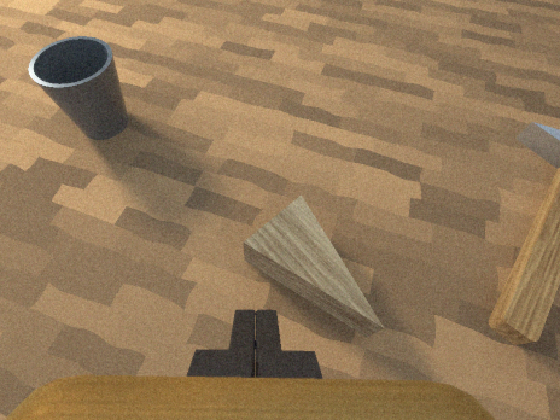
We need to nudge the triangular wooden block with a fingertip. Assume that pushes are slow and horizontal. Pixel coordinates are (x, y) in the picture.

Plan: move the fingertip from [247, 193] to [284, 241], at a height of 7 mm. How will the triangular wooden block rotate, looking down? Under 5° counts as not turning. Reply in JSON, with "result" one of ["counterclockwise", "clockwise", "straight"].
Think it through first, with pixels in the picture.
In the picture, it goes mostly down.
The center of mass is at [302, 259]. Projected to the push's height, it's at [301, 264].
The push's line passes through the center of mass.
Pushing down, through the center of mass, slides it with almost no turn.
Answer: {"result": "straight"}
